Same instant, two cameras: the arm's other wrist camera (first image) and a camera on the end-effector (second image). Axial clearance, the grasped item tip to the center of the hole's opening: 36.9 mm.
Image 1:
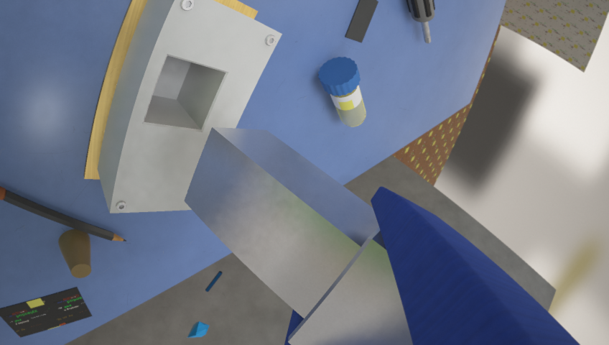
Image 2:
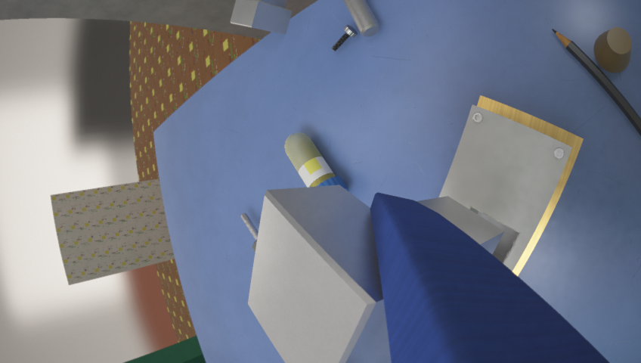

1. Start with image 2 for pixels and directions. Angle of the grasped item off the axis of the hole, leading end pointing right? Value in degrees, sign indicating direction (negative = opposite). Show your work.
Leading end at (462, 242)
50 mm back along its center line: (391, 271)
If it were straight, that would be at (414, 288)
The difference has a component of 26.5 px left
At about 2.8 px/mm, that's 26.5 / 2.8 = 9.5 mm
Its rear end leans asin(9.5 / 50) = 11° that way, so its leading end points right
Answer: 11
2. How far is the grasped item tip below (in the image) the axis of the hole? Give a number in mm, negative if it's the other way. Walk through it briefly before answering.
Leading end at (462, 242), hole at (482, 244)
Gap along the axis ≈ 36.9 mm
Pushed straight in, it lands at (481, 222)
Its miss has a component of 21.0 px toward the top of the picture
Scale that way ≈ 1.72 px/mm
Offset = 21.0 / 1.72 = 12.2 mm
Answer: -12.2
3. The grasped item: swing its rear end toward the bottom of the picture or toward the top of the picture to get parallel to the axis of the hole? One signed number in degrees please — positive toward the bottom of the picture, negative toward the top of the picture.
3
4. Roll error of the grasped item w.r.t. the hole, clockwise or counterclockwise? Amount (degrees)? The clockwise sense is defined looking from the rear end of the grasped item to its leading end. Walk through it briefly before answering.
Across its leading end, its midline runs from (438, 226) to (486, 260)
Matched to the hole, that would run from (438, 226) to (486, 260)
So it's rolled about 0°
Answer: 0°
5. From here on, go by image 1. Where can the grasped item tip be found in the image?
(224, 161)
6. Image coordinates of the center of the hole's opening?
(185, 96)
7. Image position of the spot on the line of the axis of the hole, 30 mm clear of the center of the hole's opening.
(213, 127)
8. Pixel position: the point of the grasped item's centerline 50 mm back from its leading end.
(322, 245)
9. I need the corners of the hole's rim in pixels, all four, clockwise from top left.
(167, 56), (226, 73), (201, 130), (144, 122)
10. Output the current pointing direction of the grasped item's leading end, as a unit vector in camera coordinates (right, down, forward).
[-0.75, -0.56, 0.35]
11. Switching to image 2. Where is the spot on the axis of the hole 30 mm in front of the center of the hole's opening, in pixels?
(468, 263)
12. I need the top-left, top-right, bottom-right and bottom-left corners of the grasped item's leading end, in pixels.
(450, 199), (501, 231), (472, 285), (427, 251)
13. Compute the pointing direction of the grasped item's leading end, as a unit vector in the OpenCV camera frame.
[0.80, -0.05, 0.60]
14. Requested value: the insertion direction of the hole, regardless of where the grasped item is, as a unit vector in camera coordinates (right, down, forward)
[0.67, -0.13, 0.73]
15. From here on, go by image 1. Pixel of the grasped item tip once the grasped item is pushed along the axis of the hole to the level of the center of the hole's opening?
(189, 119)
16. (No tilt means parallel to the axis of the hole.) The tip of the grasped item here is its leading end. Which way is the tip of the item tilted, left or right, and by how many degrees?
Left, 6 degrees
